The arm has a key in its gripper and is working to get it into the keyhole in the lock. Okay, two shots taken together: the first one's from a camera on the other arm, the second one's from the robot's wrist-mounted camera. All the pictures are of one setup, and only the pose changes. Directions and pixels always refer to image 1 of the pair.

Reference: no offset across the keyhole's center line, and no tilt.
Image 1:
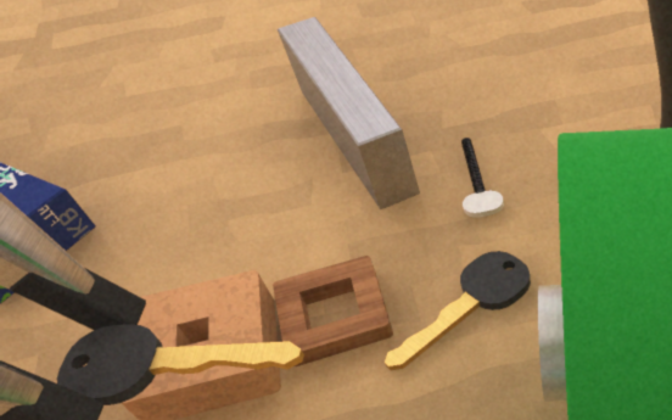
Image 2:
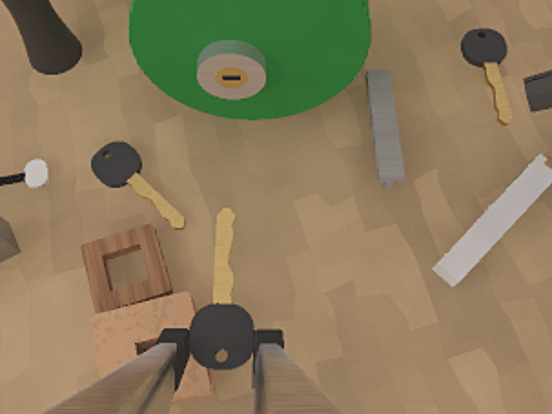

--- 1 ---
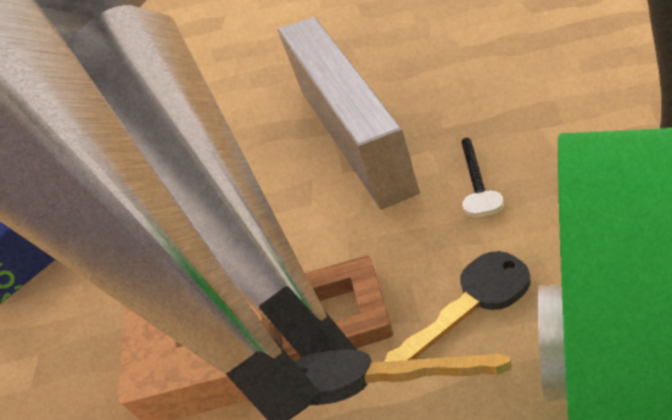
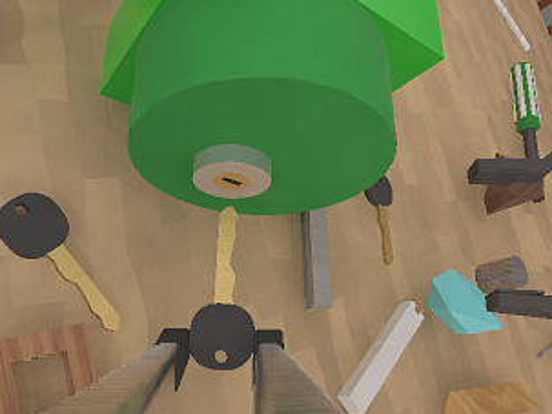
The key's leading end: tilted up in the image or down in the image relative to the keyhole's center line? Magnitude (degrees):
1° up
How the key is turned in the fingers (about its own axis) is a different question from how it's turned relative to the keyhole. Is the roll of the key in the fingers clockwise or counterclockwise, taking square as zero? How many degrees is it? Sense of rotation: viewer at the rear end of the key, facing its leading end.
10° clockwise
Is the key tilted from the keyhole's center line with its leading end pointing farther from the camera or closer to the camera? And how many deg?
2° closer
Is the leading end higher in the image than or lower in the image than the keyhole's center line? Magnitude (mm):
4.3 mm lower
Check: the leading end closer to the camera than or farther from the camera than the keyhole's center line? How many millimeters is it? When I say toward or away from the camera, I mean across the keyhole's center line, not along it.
2.4 mm farther
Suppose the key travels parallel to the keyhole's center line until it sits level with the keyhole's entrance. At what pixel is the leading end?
(543, 362)
